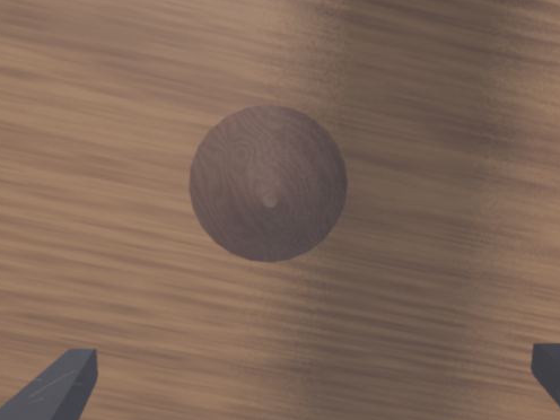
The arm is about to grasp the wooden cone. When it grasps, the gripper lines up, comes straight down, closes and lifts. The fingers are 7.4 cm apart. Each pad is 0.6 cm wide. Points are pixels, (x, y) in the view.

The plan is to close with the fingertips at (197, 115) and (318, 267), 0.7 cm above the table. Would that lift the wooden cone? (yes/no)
no
